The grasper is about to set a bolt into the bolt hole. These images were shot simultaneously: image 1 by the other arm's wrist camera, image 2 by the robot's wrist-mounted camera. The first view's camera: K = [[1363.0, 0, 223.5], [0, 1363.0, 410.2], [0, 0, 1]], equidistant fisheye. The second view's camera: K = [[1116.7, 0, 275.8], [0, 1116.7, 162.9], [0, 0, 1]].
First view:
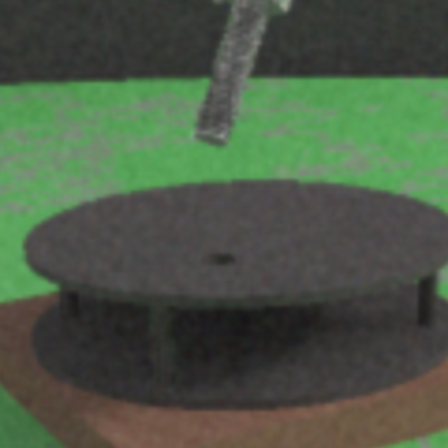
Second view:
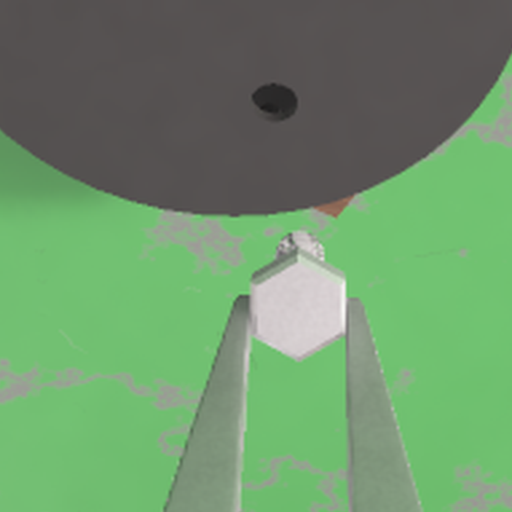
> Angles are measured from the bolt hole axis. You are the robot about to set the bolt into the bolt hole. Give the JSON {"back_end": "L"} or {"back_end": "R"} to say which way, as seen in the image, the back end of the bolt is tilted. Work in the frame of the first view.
{"back_end": "R"}

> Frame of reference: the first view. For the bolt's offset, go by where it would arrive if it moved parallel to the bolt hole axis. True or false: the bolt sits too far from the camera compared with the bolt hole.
False

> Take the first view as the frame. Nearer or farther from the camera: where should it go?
farther

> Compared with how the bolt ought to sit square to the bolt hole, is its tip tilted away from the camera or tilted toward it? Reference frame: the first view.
Toward it

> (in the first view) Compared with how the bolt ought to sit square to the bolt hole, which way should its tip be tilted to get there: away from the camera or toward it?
Away from the camera

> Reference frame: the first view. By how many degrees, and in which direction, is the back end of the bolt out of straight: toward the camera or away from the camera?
29°, away from the camera

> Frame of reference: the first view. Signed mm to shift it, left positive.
-1.0 mm
